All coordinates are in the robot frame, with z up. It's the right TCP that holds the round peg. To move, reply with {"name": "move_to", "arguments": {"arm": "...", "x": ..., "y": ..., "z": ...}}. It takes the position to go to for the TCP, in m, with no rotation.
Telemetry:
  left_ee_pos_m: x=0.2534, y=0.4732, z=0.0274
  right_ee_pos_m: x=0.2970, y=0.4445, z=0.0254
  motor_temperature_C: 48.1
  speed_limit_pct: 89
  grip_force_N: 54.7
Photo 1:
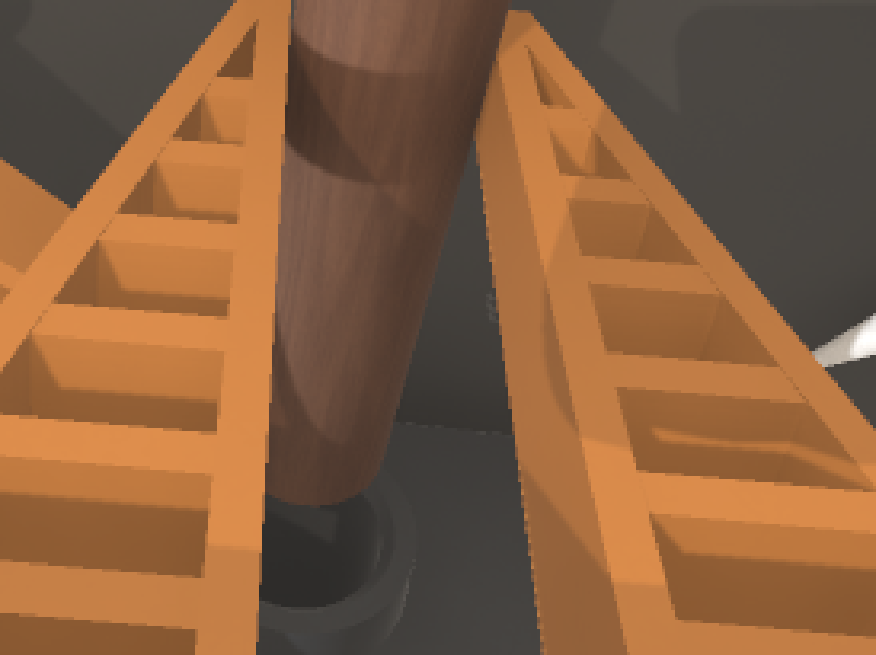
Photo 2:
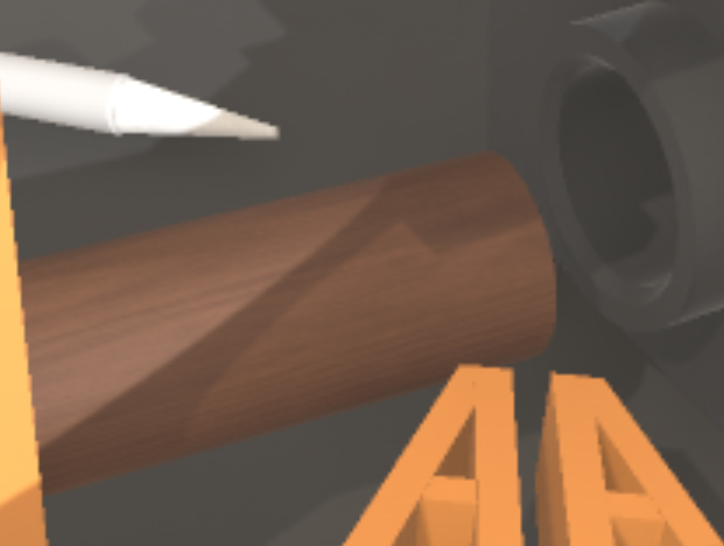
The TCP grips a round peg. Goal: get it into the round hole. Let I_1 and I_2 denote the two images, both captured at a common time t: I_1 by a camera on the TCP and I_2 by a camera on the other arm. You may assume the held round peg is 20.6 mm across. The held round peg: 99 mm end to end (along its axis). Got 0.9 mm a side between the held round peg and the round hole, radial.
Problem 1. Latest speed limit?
89%
